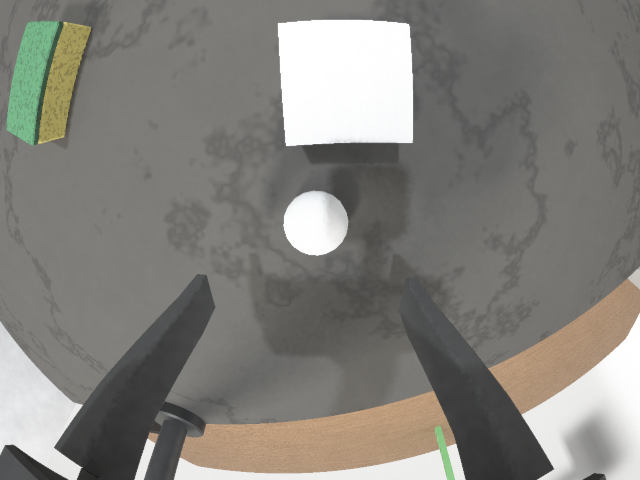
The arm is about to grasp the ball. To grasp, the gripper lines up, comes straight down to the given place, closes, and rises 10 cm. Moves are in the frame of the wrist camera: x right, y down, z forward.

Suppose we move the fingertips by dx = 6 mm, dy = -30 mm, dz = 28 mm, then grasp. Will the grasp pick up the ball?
Yes

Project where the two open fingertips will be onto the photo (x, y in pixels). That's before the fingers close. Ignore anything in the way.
(241, 227) and (397, 229)

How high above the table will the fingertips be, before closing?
20 mm

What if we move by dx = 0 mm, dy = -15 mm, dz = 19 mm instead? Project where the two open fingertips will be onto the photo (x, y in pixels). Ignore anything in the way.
(225, 256) and (391, 258)

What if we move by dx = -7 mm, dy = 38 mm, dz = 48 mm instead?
(235, 335) and (365, 338)
